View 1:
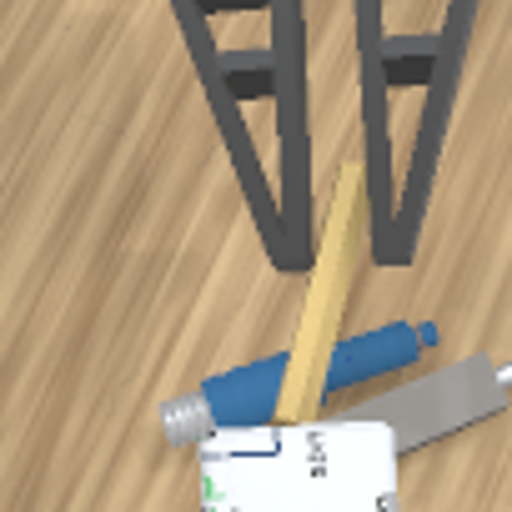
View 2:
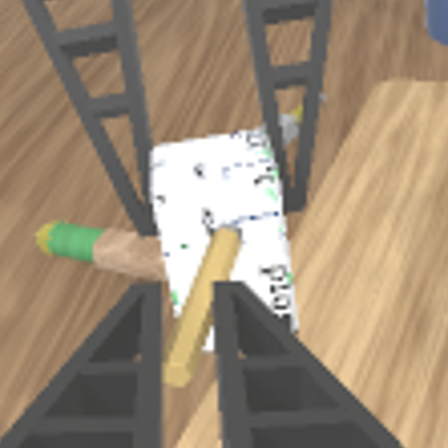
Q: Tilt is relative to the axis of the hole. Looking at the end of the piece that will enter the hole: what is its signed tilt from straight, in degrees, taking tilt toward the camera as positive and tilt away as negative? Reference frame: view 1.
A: 4°
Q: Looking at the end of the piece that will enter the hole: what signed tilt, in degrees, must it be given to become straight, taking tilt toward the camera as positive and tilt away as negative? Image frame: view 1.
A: -4°
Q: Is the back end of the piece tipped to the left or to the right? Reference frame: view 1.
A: right
